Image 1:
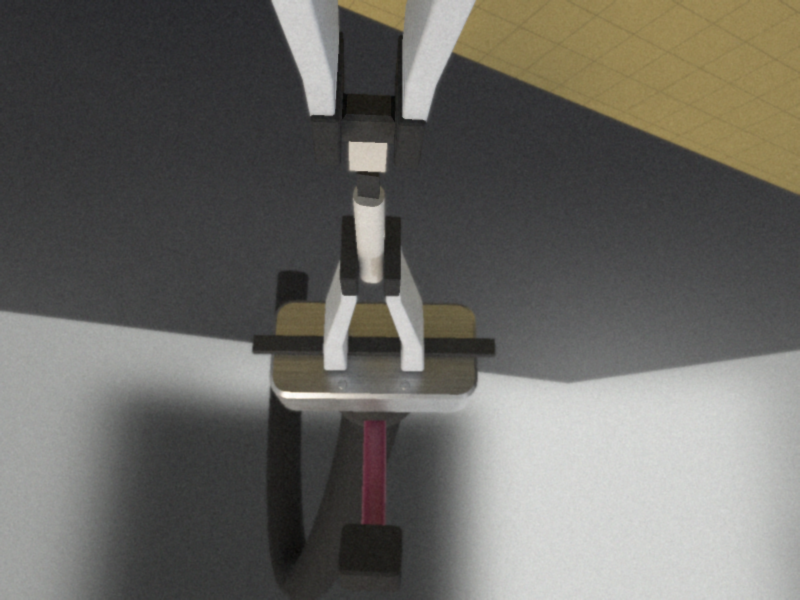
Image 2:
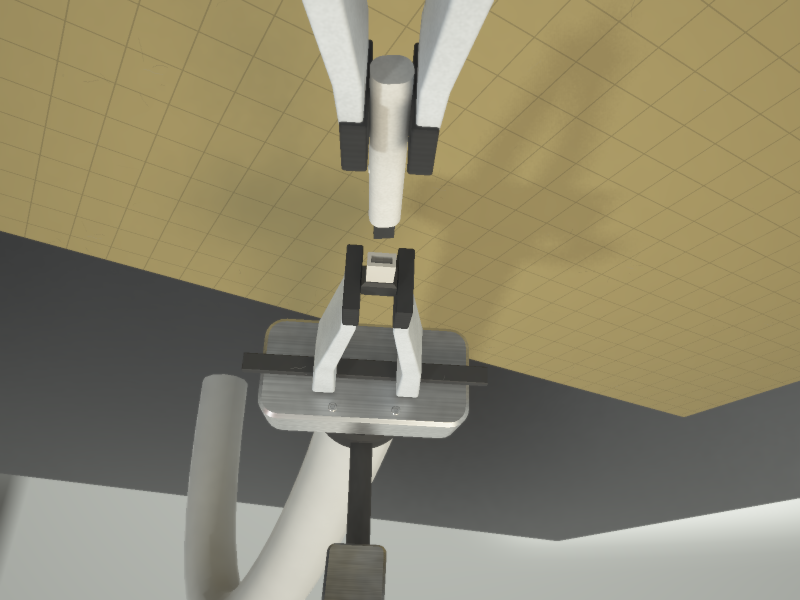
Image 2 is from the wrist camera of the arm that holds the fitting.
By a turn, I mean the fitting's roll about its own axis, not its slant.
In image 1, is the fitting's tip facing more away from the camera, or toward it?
toward
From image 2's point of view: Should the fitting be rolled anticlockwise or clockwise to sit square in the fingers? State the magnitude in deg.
clockwise, 7 degrees
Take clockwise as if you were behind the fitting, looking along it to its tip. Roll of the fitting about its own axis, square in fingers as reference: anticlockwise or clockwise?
anticlockwise
